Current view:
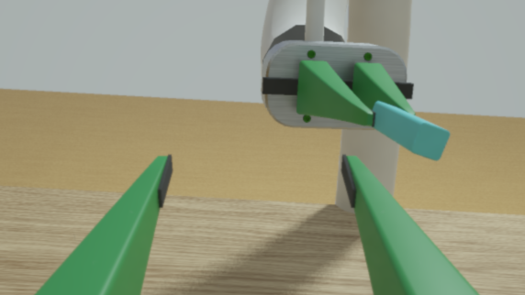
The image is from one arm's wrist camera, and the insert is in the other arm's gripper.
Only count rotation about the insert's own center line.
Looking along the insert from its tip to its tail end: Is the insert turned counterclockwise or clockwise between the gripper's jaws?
clockwise

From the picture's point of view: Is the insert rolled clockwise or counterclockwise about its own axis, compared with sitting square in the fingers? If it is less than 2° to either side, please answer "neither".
clockwise
